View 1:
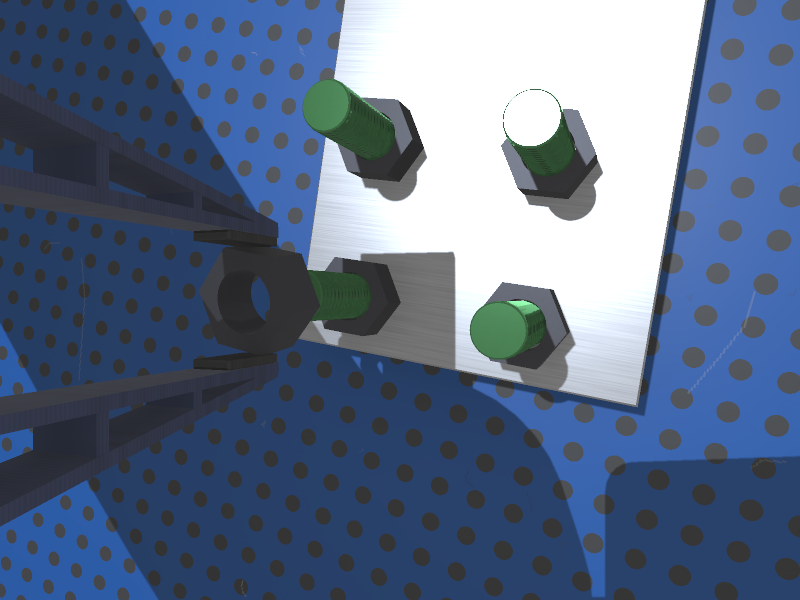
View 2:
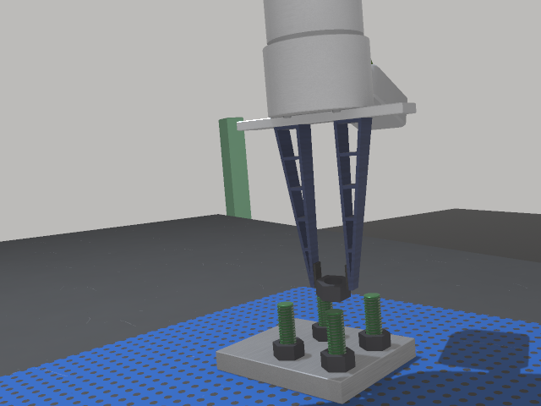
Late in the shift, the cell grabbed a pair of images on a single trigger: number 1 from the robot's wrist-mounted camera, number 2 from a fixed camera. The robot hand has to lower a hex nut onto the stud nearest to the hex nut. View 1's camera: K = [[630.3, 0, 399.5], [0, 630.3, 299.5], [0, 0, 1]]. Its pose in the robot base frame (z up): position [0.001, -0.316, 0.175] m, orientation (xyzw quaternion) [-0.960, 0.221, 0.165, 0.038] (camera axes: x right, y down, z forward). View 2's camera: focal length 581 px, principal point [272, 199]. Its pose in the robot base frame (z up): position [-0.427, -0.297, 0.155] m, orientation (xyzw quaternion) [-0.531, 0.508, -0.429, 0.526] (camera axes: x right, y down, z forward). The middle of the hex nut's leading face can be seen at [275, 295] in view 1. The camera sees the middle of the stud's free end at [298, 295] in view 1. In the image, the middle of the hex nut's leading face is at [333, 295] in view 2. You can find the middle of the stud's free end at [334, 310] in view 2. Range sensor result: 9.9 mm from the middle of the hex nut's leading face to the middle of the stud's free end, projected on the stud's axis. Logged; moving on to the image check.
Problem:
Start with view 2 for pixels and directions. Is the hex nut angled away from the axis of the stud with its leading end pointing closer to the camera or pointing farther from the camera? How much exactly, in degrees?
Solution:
Farther, 9°
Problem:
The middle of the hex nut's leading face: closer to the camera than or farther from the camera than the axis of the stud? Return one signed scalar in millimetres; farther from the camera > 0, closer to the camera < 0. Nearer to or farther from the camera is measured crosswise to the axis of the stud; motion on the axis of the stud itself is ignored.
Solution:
0
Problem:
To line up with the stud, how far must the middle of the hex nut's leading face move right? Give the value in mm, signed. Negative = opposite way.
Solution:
0
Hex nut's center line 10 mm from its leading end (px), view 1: [243, 301]
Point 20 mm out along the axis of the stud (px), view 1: [247, 294]
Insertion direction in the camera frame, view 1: [0.33, 0.00, 0.94]
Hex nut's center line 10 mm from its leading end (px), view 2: [333, 281]
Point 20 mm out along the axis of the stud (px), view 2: [332, 280]
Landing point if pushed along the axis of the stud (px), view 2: [334, 310]
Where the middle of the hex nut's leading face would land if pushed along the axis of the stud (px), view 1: [299, 295]
